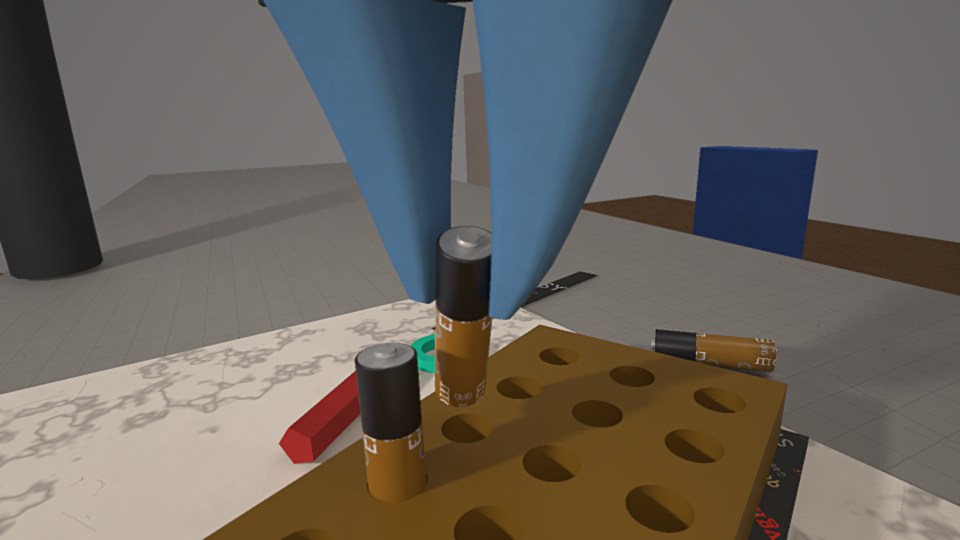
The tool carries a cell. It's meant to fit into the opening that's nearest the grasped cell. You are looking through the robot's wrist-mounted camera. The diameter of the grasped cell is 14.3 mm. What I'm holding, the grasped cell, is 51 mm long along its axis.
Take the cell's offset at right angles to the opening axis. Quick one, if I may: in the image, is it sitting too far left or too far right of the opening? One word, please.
left

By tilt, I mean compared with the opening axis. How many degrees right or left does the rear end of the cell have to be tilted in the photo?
4° left.

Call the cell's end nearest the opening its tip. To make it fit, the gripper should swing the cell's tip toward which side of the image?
Right

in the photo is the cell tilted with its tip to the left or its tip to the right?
left

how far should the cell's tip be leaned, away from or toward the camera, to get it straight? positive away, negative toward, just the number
-22°
